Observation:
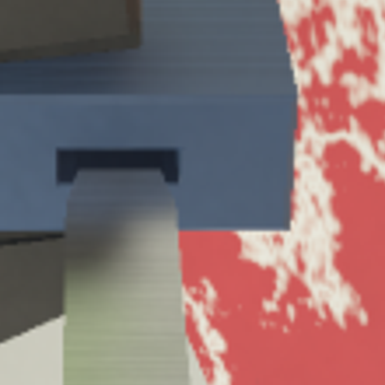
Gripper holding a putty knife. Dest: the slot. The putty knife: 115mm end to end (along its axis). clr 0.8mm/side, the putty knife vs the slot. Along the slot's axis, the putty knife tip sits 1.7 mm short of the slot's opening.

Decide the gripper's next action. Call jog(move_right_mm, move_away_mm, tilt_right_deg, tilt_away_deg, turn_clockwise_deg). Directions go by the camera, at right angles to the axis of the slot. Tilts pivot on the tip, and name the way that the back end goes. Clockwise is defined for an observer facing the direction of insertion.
jog(0.0, 0.0, 0, 0, 0)
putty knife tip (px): (119, 175)
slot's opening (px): (119, 167)
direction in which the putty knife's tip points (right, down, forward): [-0.02, -0.51, 0.86]
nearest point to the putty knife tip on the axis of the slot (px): (119, 175)
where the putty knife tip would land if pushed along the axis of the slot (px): (119, 167)
